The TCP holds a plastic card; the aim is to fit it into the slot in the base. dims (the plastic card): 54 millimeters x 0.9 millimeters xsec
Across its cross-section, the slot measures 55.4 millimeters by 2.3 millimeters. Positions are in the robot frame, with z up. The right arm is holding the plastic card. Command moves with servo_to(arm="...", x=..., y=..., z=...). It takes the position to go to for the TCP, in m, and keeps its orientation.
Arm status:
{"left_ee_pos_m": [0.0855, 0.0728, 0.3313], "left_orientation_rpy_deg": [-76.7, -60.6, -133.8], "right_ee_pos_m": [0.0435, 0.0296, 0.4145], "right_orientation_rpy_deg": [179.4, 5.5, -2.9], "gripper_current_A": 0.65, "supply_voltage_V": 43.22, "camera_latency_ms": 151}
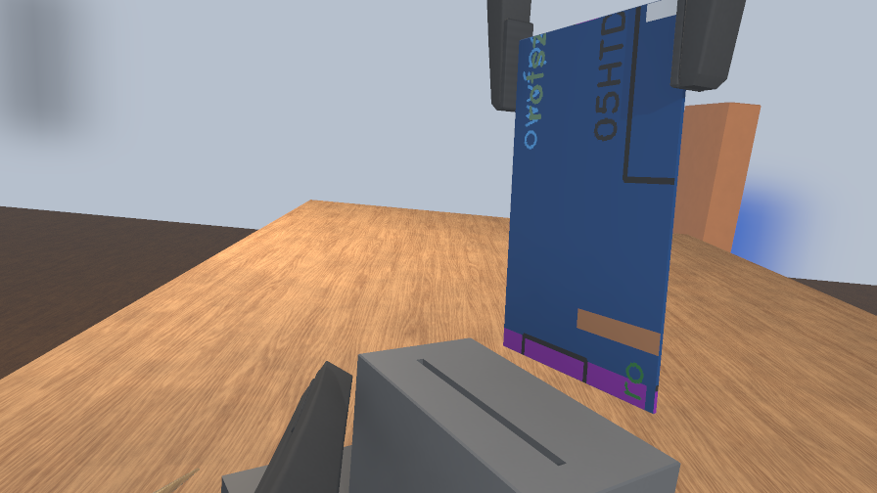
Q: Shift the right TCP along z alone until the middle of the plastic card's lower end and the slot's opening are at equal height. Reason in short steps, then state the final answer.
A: Now at [0.0435, 0.0296, 0.4145]
Move by [0.0000, 0.0000, -0.0043]
x: 0.0435 + 0.0000 = 0.0435
y: 0.0296 + 0.0000 = 0.0296
z: 0.4145 - 0.0043 = 0.4102
=> servo_to(arm="right", x=0.0435, y=0.0296, z=0.4102)
